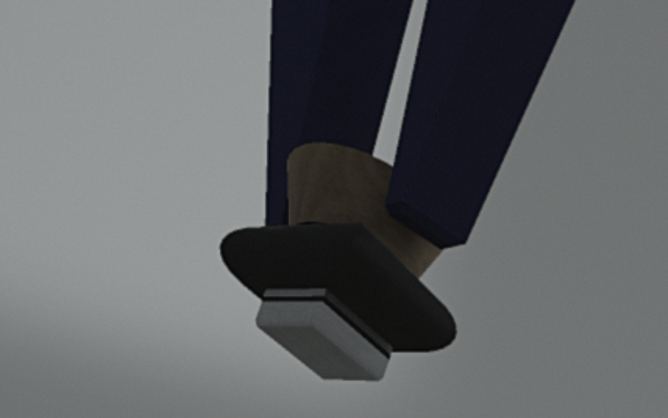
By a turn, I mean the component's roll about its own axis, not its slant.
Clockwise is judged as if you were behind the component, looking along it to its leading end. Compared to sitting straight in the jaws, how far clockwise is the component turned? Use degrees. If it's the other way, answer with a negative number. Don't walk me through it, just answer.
-10
